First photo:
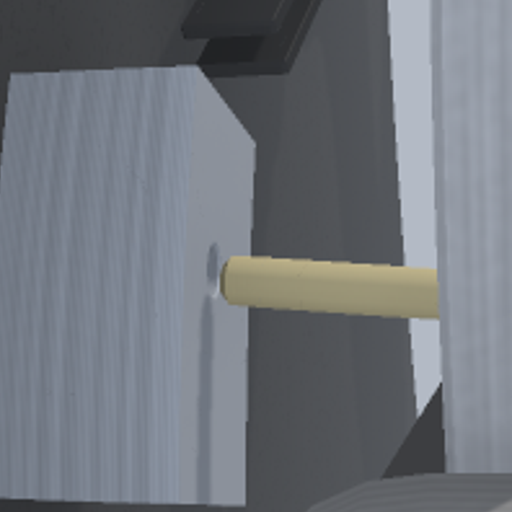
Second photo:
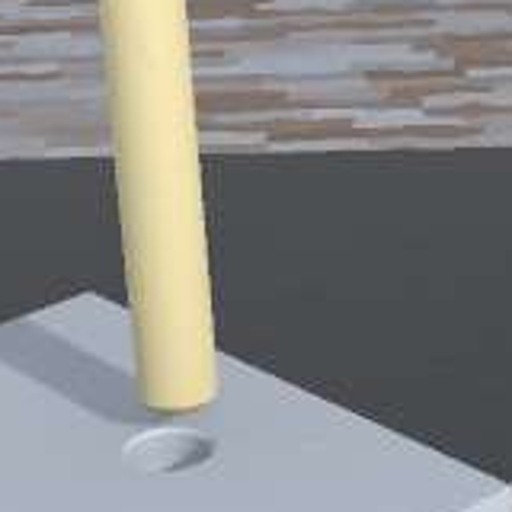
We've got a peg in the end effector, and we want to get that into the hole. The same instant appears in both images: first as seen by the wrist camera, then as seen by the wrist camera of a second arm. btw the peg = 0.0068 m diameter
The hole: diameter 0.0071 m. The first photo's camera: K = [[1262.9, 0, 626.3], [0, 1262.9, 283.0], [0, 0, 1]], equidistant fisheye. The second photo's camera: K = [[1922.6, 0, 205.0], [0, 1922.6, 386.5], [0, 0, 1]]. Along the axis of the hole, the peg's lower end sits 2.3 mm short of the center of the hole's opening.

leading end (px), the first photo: [224, 279]
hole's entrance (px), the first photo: [214, 270]
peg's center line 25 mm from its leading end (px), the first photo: [401, 291]
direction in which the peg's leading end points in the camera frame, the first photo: [-1.00, -0.07, 0.00]
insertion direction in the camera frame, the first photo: [-1.00, 0.01, -0.07]
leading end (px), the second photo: [179, 406]
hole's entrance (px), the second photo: [169, 448]
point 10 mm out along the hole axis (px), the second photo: [159, 340]
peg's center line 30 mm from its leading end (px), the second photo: [147, 55]
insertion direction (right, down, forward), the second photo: [0.07, 0.90, 0.44]
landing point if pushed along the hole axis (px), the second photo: [181, 430]
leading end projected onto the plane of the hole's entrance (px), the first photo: [209, 279]
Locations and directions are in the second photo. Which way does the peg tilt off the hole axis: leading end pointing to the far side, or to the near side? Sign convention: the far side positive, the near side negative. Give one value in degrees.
-6
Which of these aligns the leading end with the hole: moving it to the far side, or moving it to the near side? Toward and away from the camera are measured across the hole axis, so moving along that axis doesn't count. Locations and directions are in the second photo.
near side
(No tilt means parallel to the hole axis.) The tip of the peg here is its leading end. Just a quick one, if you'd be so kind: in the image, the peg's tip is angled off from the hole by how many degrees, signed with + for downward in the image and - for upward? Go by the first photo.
-4°
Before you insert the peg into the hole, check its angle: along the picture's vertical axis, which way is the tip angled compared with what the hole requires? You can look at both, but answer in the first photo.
Up
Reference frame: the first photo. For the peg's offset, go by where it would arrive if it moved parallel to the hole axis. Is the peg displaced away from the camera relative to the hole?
No
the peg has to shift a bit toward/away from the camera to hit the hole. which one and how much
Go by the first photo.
away, 3 mm
